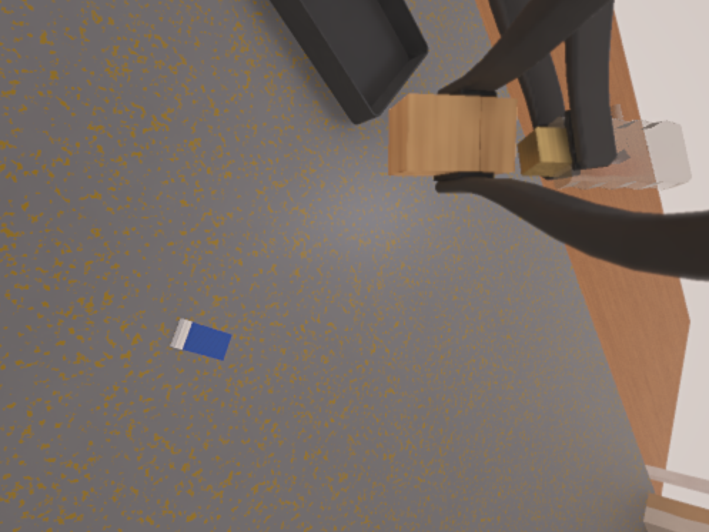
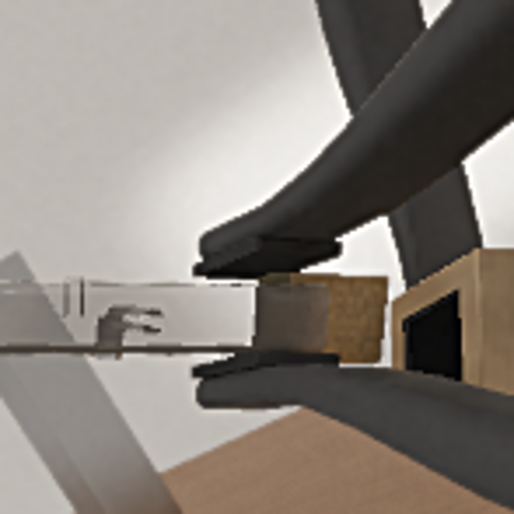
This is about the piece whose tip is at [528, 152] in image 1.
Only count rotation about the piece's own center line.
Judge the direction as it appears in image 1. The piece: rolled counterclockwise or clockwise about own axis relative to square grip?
counterclockwise
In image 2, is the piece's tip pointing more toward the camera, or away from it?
away
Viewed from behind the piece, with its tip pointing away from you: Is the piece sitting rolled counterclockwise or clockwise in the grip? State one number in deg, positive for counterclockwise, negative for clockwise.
-10
